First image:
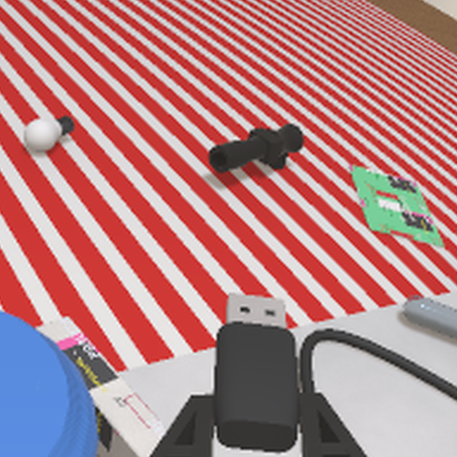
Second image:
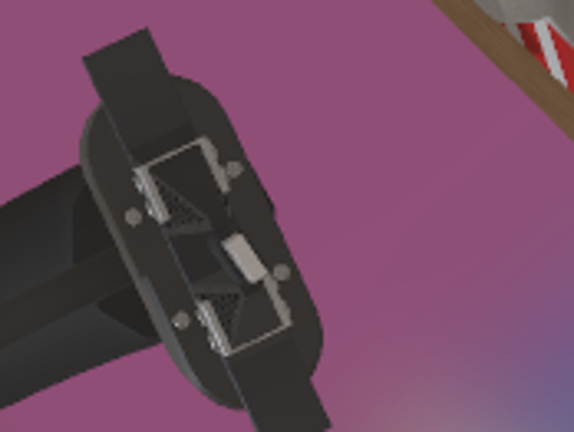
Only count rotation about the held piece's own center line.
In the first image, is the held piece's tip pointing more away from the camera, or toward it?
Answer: Away

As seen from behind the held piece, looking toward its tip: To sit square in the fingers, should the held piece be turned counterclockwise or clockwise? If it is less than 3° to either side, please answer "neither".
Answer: Counterclockwise

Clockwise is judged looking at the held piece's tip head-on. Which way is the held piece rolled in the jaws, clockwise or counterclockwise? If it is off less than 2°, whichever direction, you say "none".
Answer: Counterclockwise

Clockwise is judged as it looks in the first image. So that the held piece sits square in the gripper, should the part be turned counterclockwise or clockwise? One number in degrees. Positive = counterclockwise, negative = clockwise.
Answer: 10.0
